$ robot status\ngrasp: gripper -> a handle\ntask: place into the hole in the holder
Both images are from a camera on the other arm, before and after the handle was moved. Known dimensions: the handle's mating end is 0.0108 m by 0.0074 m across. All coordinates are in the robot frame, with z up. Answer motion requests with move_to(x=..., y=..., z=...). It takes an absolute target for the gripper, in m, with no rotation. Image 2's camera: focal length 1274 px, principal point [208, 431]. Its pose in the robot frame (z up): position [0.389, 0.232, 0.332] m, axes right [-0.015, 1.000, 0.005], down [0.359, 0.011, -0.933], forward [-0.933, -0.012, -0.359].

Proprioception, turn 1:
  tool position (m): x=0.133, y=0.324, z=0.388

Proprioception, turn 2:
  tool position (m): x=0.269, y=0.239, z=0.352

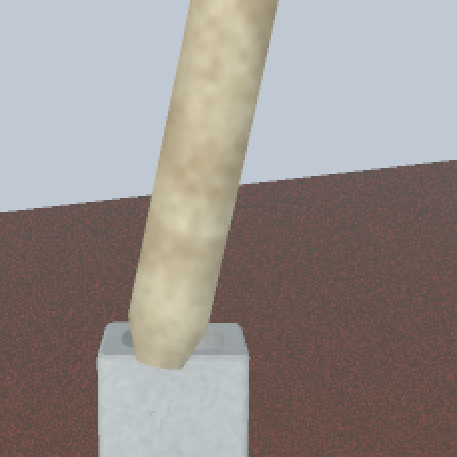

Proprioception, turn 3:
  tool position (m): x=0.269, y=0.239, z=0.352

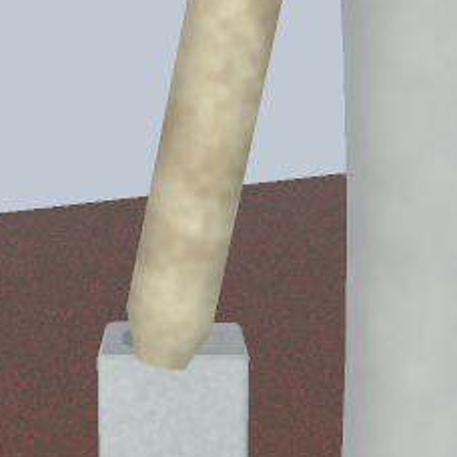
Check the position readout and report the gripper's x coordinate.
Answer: 0.269
